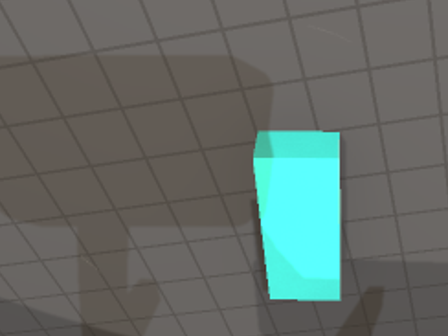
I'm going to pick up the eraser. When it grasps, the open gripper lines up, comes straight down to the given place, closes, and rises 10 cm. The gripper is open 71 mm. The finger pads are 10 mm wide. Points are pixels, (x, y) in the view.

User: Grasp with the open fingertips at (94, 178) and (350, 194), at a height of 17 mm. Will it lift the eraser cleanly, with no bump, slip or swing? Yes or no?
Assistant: No
